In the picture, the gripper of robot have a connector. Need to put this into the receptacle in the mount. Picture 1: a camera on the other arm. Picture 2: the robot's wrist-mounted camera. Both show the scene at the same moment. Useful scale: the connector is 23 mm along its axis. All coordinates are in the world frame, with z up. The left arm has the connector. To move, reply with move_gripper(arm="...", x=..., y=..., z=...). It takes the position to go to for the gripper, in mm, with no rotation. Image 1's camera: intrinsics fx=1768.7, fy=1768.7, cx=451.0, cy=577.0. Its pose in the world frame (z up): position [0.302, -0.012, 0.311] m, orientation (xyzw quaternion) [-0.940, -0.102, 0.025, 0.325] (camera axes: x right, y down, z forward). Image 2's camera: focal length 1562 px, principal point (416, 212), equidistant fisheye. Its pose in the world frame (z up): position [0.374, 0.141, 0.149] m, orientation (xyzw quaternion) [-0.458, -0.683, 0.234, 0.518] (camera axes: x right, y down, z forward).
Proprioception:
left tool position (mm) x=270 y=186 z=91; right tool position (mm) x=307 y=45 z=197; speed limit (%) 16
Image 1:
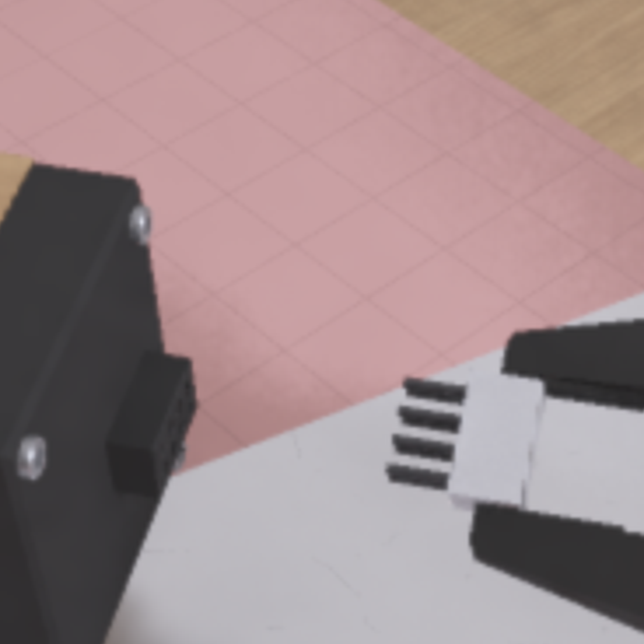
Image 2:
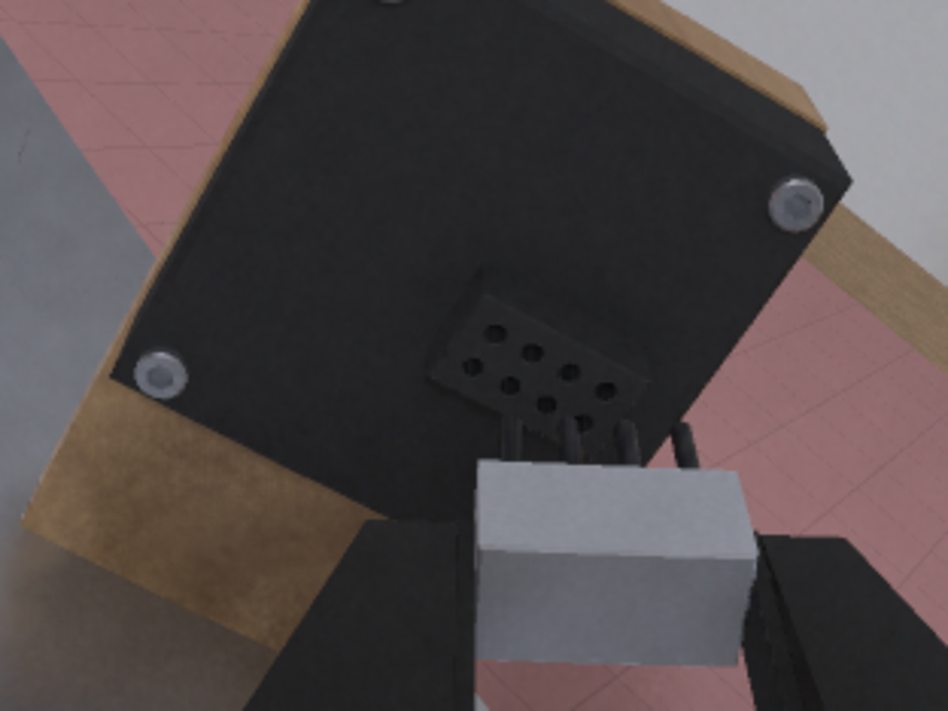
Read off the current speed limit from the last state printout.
16%

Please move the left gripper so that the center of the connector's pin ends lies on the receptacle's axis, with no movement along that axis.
move_gripper(arm="left", x=270, y=191, z=76)

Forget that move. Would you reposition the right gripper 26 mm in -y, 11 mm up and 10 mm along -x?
move_gripper(arm="right", x=297, y=19, z=208)
